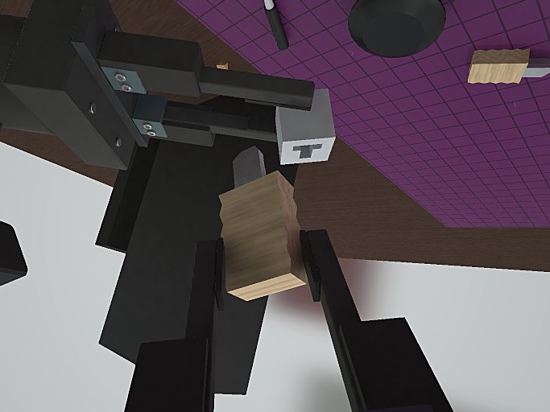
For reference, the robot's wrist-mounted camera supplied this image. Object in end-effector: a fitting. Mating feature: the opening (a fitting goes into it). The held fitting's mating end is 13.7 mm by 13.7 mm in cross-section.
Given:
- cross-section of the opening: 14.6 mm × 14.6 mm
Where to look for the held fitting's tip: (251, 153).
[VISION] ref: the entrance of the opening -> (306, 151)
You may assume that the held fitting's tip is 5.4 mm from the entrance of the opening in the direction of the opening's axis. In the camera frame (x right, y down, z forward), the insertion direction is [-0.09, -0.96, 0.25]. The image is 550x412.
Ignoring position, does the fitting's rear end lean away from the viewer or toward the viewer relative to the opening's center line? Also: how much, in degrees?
14° toward
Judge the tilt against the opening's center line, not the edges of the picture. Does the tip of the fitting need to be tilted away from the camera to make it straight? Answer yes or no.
no
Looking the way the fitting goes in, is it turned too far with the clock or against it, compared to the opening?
Against it
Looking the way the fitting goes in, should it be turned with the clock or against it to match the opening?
With it
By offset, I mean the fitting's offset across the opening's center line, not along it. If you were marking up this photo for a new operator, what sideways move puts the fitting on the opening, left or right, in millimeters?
Right, 27 mm
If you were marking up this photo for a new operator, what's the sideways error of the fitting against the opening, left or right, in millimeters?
Left, 27 mm
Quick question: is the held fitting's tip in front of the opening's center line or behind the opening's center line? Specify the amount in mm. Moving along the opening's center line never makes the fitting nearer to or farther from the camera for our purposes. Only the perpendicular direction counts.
17 mm in front
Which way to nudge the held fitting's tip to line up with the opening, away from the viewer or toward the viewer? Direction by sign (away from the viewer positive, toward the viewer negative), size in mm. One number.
17
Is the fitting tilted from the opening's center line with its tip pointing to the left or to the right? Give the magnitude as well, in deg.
2° left
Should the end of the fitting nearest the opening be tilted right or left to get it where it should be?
right
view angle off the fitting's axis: 50°
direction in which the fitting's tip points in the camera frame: [-0.10, -0.88, 0.47]
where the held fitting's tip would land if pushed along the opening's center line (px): (250, 142)
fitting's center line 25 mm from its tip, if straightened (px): (256, 202)
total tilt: 14°
